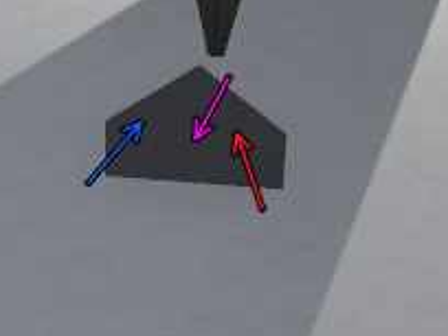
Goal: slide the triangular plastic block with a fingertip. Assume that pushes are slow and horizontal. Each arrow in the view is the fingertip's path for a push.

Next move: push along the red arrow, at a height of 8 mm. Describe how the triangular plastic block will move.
It slides, and turns counterclockwise by about 40° (seen from above).
